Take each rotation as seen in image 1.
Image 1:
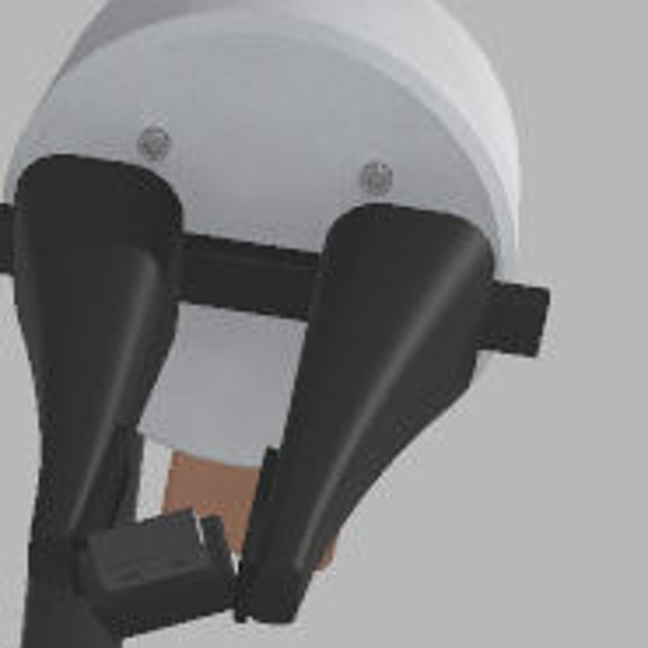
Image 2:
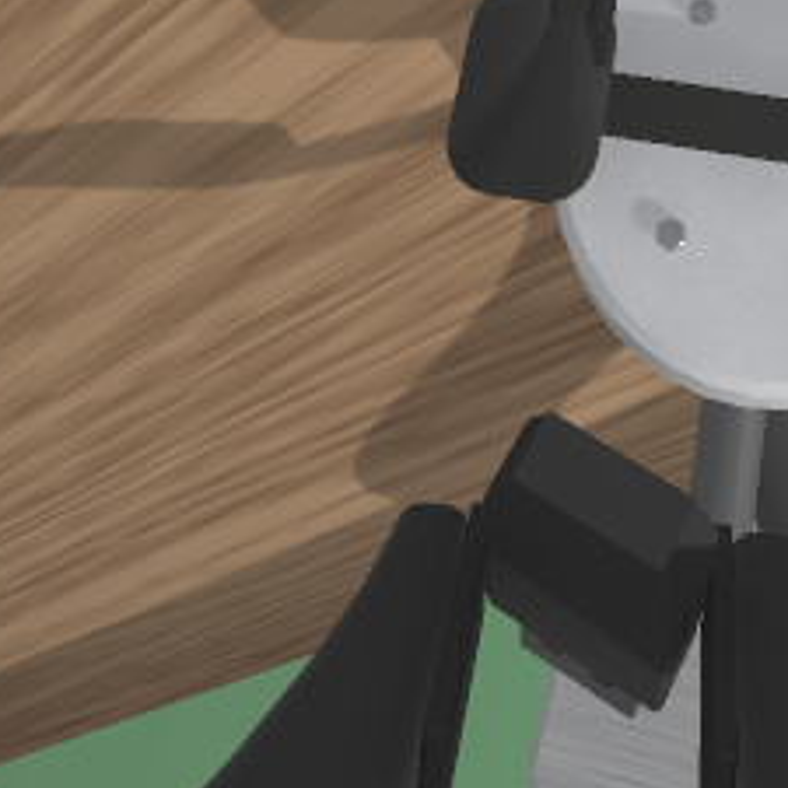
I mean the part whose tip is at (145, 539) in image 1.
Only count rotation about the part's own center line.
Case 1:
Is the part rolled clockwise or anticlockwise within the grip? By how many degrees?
24.5° anticlockwise
